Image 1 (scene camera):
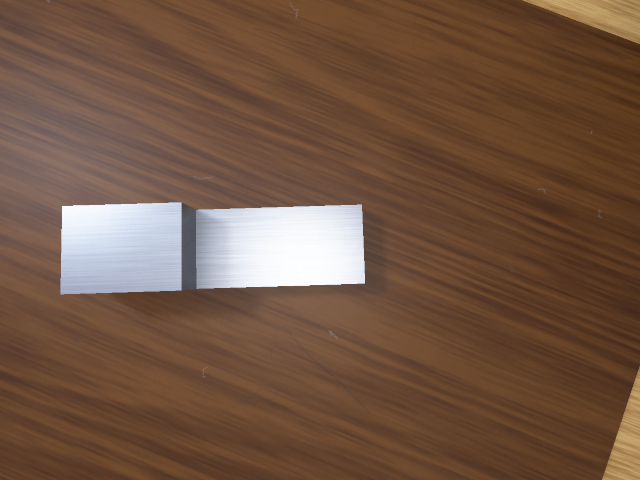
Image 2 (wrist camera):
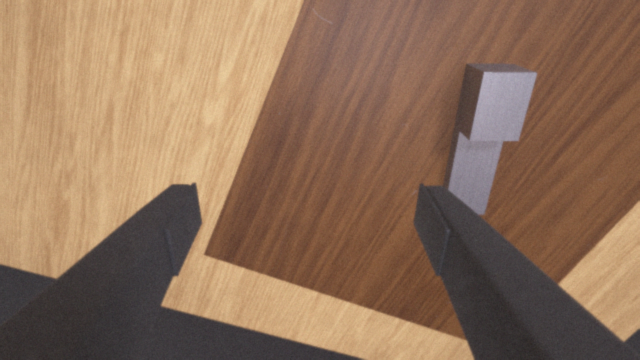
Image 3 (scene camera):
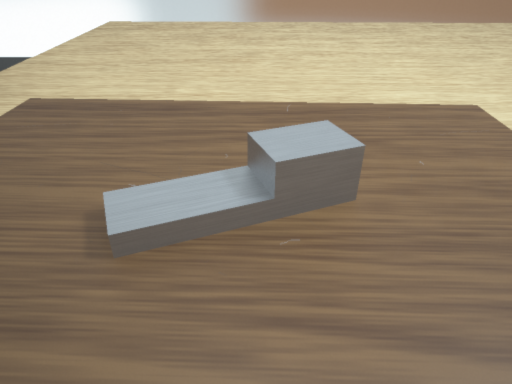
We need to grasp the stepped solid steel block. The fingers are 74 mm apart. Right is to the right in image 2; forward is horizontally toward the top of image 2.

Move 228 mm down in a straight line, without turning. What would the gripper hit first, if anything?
The table
